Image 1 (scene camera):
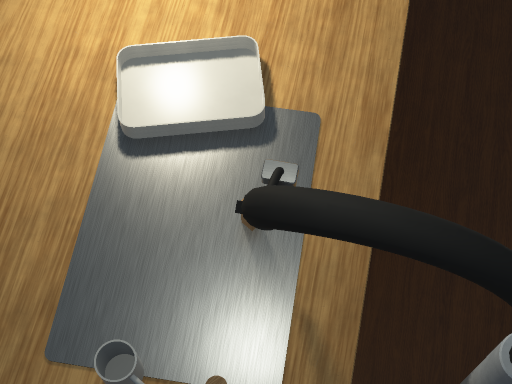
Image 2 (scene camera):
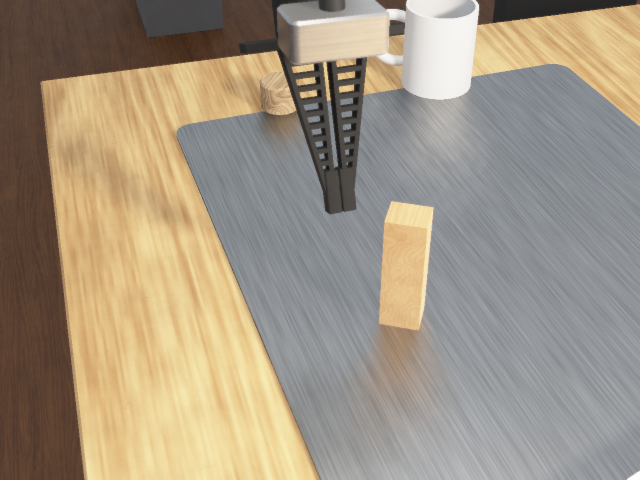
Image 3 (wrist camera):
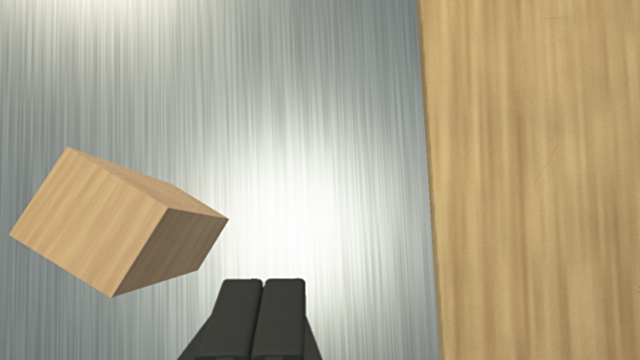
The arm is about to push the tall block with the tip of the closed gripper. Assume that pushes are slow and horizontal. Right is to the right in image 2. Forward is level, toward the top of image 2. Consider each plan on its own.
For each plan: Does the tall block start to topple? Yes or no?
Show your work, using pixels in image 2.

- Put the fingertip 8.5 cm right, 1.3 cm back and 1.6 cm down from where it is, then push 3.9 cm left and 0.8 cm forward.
Center of mass: [405, 267]
Path: [475, 242] to [413, 235]
The push is 6.9 cm up, and the edge of the base is 1.4 cm past the center of mass.
Tipping takes table friction over about 0.2, and most tables have more.
Answer: Yes

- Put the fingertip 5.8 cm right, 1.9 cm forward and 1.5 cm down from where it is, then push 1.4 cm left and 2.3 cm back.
Center of mass: [405, 267]
Path: [428, 211] to [409, 232]
The push is 7.0 cm up, and the edge of the base is 1.3 cm past the center of mass.
Tipping takes table friction over about 0.2, and most tables have more.
Answer: Yes

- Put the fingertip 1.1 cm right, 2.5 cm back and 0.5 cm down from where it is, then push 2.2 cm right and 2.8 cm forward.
Center of mass: [405, 267]
Path: [359, 240] to [392, 213]
The push is 8.0 cm up, and the edge of the base is 1.6 cm past the center of mass.
Tipping takes table friction over about 0.2, and most tables have more.
Answer: Yes
